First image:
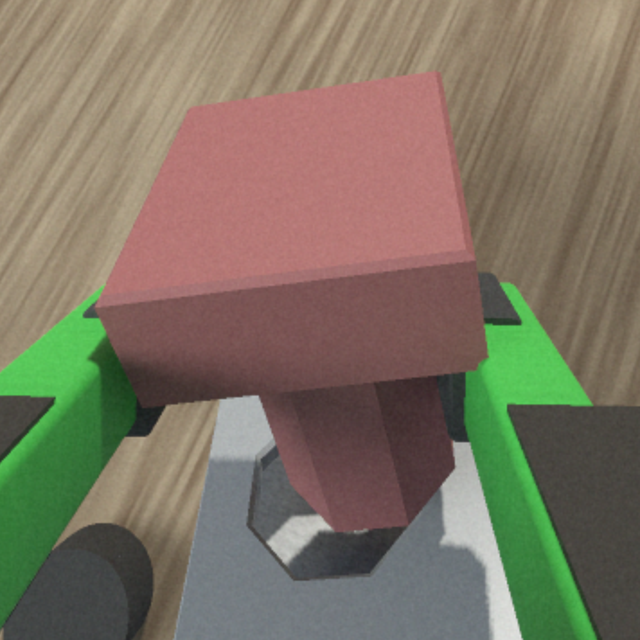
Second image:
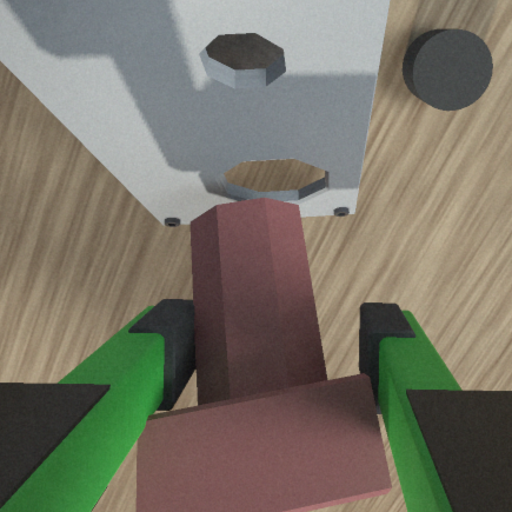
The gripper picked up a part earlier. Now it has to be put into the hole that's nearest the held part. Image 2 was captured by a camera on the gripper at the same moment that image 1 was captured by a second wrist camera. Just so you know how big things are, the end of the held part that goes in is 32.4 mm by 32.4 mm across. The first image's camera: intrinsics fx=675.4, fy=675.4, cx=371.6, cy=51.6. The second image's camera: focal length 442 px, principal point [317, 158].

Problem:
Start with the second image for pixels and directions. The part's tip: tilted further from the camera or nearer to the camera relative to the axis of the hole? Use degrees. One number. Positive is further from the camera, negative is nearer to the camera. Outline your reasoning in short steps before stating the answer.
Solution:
If it were straight, the part would be seen about 70° from end-on
It's seen about 69° from end-on
Its tail end leans 70 - 69 = 1° nearer to the camera, so its tip points further from the camera
Final answer: 1
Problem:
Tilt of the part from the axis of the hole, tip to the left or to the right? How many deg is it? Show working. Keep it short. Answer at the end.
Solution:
Tip at [247, 221]
50 mm back along its center line: [266, 401]
If it were straight, that would be at [245, 404]
The difference has a component of 22.0 px to the right
At about 3.91 px/mm, that's 22.0 / 3.91 = 5.6 mm
Its tail end leans asin(5.6 / 50) = 6° that way, so its tip points to the left
Final answer: 6° left
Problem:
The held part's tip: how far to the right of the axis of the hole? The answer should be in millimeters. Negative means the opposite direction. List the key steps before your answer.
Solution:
Tip at [247, 221], hole at [274, 185]
Gap along the axis ≈ 11.5 mm
Pushed straight in, it lands at [248, 187]
Its miss has a component of 26.1 px to the left
Scale that way ≈ 3.12 px/mm
Offset = 26.1 / 3.12 = 8.4 mm
Final answer: -8.4
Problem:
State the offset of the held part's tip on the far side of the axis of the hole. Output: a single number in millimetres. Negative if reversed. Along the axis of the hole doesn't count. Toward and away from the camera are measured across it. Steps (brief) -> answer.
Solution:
The second image: tip at [247, 221], hole at [274, 185]
The first image: tip at [372, 443], hole at [334, 483]
Let g be the gap along the axis, d the offset away from the second image's camera, and s the offset to the right in the second image
s ≈ -8.4 mm
In the second image it looks 11.0 mm out along the axis: 0.91 g + 0.41 d + 0.01 s = 11.0
In the first image it looks 5.5 mm out along the axis: 0.53 g + 0.82 d + 0.23 s = 5.5
Solving: g = 11.4 mm, d = 1.7 mm
Final answer: 1.7
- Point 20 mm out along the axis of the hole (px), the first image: [326, 420]
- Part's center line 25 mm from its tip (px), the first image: [350, 358]
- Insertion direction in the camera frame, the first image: [0.05, 0.90, 0.44]
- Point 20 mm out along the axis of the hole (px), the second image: [275, 245]
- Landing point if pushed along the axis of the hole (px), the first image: [375, 478]
